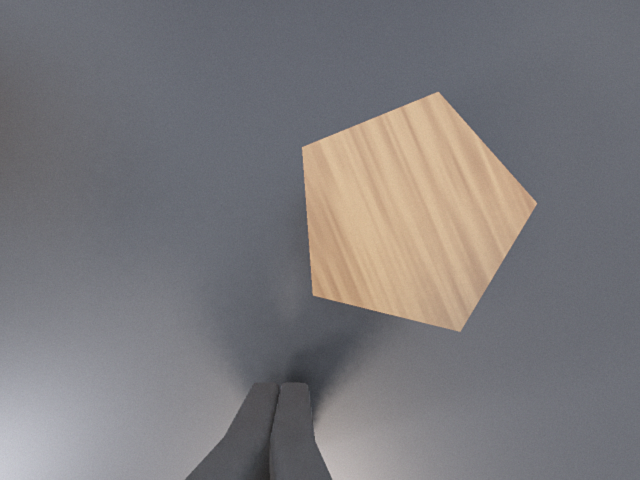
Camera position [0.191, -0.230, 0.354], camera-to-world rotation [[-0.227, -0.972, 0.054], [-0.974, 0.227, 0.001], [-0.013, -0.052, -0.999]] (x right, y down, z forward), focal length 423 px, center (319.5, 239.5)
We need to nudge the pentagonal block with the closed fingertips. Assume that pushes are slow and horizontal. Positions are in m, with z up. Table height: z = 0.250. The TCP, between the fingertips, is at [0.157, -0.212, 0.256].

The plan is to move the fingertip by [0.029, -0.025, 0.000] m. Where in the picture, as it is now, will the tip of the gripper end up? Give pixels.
[359, 274]

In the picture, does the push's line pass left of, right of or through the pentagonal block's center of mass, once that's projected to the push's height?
Through it

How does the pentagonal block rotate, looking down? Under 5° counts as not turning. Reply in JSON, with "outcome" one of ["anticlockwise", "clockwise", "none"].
{"outcome": "none"}
